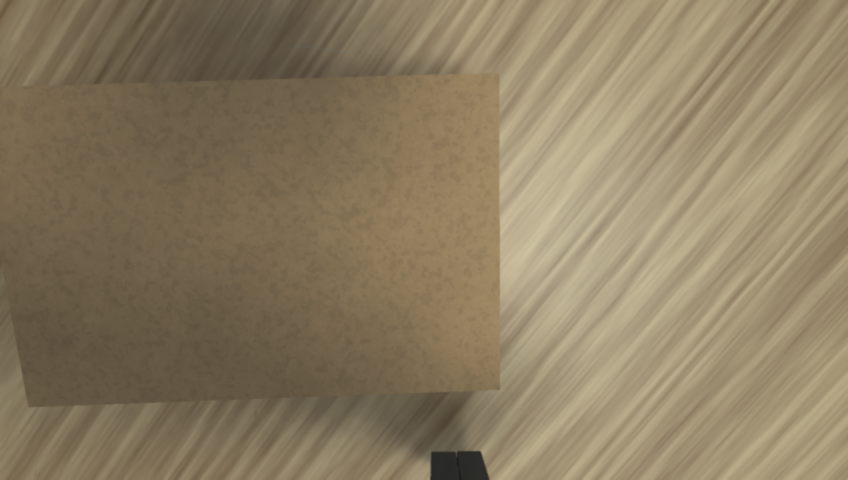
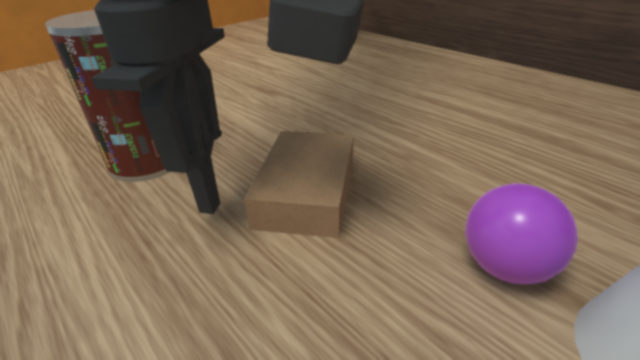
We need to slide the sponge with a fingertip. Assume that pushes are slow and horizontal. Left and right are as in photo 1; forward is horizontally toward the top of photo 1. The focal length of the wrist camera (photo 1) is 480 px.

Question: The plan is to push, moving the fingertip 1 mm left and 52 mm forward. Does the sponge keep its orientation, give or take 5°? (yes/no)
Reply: no
